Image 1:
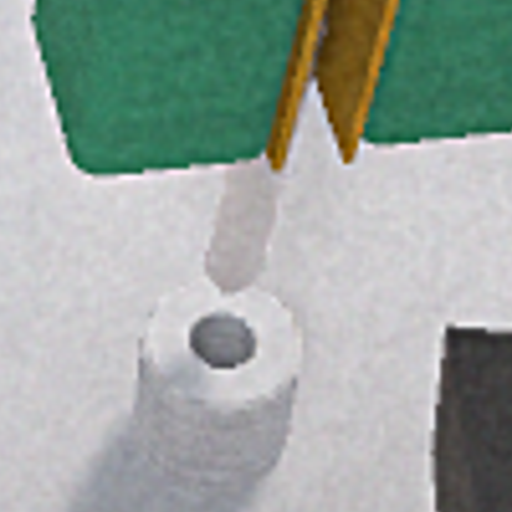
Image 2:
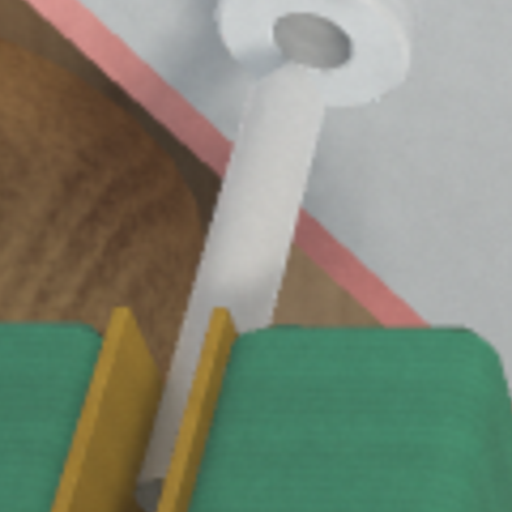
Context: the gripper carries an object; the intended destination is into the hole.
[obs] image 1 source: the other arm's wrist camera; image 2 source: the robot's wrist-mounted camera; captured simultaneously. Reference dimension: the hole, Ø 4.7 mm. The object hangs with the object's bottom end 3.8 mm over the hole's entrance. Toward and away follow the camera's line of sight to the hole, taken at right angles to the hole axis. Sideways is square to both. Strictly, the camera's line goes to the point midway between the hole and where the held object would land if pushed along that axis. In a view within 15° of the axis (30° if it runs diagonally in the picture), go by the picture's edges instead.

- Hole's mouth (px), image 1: (222, 340)
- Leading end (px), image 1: (227, 287)
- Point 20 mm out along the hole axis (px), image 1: (249, 162)
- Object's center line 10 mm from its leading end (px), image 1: (249, 198)
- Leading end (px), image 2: (295, 70)
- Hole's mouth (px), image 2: (312, 43)
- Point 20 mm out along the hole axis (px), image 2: (216, 306)
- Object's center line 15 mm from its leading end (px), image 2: (241, 271)
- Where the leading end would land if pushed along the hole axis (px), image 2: (312, 23)
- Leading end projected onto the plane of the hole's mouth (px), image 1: (222, 320)
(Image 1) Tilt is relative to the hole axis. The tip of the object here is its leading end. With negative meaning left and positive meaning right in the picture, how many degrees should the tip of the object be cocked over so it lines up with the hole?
4°
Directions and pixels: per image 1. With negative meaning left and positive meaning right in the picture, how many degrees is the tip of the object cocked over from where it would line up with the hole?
-4°
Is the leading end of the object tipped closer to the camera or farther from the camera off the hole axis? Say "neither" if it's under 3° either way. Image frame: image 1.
neither
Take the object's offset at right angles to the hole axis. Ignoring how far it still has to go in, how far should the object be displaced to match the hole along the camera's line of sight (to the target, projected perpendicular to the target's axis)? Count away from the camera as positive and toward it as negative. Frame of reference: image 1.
-1.7 mm
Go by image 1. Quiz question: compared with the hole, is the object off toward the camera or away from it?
Away from it
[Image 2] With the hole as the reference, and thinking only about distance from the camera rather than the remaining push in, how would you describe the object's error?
Closer to the camera than the target
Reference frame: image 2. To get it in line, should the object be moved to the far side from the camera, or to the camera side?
To the far side from the camera, 1.6 mm.
